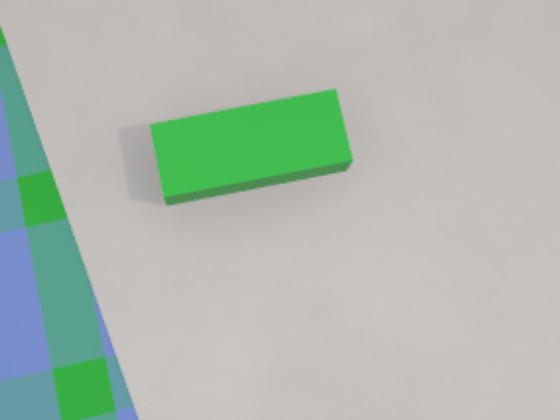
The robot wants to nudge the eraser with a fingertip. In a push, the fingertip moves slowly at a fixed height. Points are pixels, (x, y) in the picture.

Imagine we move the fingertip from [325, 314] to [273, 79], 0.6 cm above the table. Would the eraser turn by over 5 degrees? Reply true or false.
true
